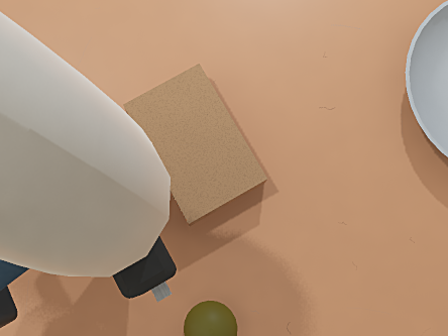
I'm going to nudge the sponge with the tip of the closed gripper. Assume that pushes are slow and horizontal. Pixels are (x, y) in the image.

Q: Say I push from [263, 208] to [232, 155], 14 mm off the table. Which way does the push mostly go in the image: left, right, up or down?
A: up

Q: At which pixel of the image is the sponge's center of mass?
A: [194, 144]

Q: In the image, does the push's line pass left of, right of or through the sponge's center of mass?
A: Right of it

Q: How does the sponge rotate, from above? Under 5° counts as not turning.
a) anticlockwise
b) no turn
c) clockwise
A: a
